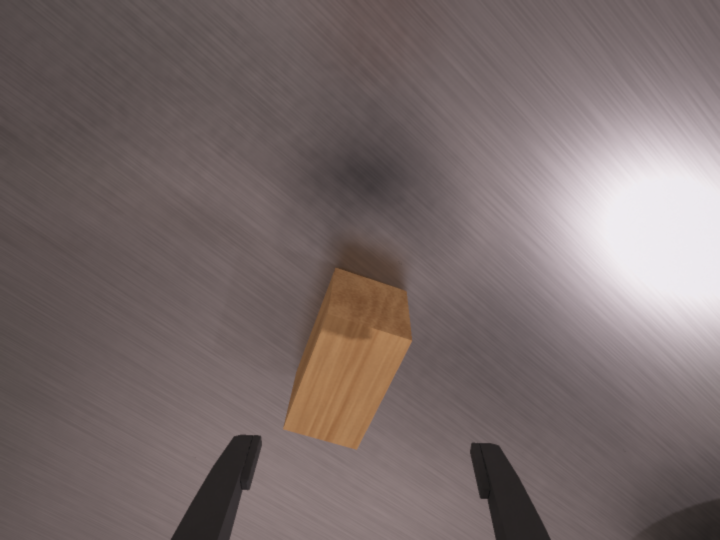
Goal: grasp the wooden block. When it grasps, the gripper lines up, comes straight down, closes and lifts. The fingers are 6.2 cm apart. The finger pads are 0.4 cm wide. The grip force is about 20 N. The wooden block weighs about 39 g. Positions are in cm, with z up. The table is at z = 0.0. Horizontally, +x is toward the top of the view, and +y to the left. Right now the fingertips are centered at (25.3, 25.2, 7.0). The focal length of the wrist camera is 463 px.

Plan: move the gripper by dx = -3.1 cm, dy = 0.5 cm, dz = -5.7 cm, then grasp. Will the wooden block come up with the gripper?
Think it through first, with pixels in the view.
Open fingertips: (286, 387) and (427, 392)
Their height above the table: 1.3 cm
Way in: clear.
The fingers overlap it by 2.1 cm from their tips.
Width at the pads: 3.2 cm
Once gripped, the pads press on it about 10° from head-on.
Weight: about 39 g
Center of mass: (346, 358), 2.2 cm horizontally from the middle of where it's gripped
The pads can hold that.
Answer: Yes
